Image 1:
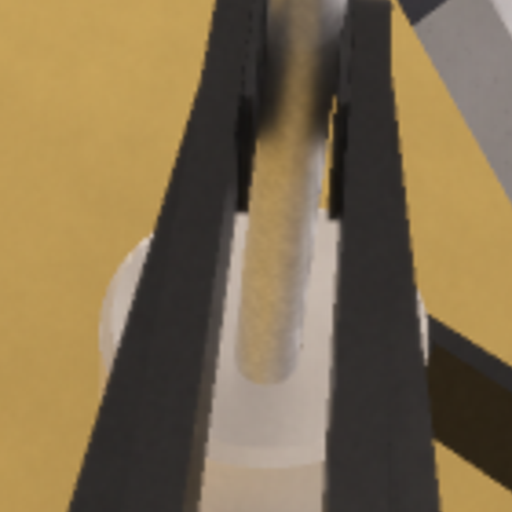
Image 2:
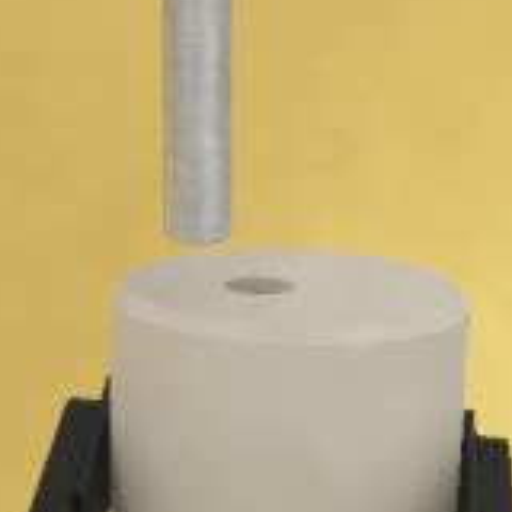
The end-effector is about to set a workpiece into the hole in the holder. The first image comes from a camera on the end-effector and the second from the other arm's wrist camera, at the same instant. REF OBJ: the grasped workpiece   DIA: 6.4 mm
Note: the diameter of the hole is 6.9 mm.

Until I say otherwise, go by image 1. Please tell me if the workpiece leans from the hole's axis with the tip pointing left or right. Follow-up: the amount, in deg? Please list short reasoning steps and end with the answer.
Tip at (265, 359)
30 mm back along its center line: (290, 145)
If it were straight, that would be at (278, 136)
The difference has a component of 12.5 px right
At about 11.35 px/mm, that's 12.5 / 11.35 = 1.1 mm
Its tail end leans asin(1.1 / 30) = 2° that way, so its tip points left
Final answer: 2 degrees left
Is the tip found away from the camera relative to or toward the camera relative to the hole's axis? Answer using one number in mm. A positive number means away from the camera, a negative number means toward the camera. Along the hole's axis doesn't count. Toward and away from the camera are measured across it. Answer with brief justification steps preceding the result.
Image 1: tip at (265, 359), hole at (268, 340)
Image 2: tip at (197, 238), hole at (260, 285)
Let g be the gap along the axis, d the offset away from image 1's camera, and s the offset to the right in image 1
s ≈ -0.2 mm
In image 1 it looks -1.8 mm out along the axis: 0.63 g + 0.78 d = -1.8
In image 2 it looks 4.2 mm out along the axis: 0.97 g + 0.07 d - 0.22 s = 4.2
Solving: g = 4.7 mm, d = -6.1 mm
Final answer: -6.1
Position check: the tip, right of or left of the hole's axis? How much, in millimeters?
0.2 mm left
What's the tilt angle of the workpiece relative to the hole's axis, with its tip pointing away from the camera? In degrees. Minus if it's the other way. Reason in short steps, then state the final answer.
Tip at (265, 359)
30 mm back along its center line: (290, 145)
If it were straight, that would be at (278, 136)
The difference has a component of 8.2 px toward the camera
At about 8.12 px/mm, that's 8.2 / 8.12 = 1.0 mm
Its tail end leans asin(1.0 / 30) = 2° that way, so its tip points away from the camera
Final answer: 2
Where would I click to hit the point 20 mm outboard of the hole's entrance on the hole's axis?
(276, 202)
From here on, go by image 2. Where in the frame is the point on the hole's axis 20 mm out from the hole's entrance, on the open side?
(267, 74)
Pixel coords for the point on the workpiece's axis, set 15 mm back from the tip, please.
(197, 77)
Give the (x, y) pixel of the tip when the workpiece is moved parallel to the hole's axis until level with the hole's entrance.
(196, 287)
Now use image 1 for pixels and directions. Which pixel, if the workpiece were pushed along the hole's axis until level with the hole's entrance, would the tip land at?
(264, 391)
